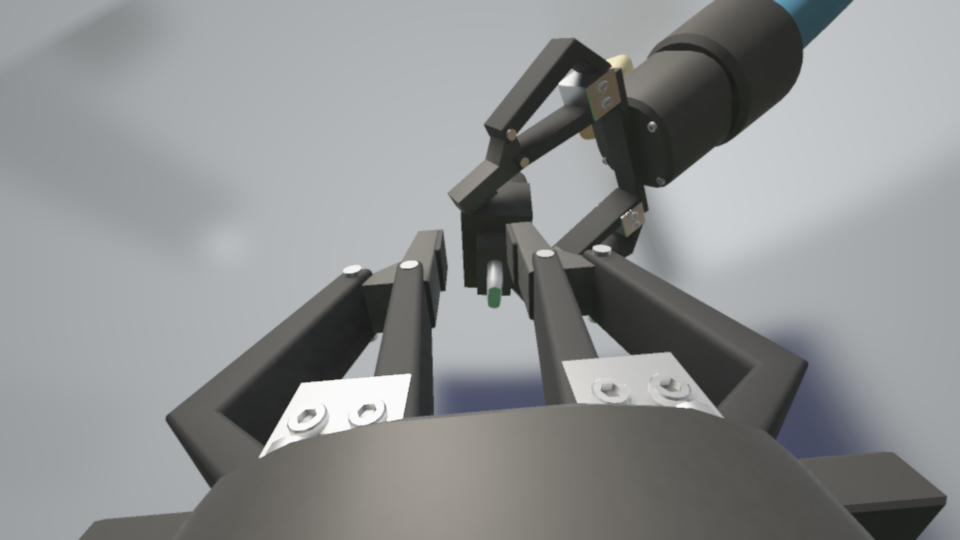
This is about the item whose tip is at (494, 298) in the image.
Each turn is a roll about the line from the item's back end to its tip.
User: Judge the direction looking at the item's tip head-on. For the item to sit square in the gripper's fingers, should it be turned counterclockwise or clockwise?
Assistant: counterclockwise
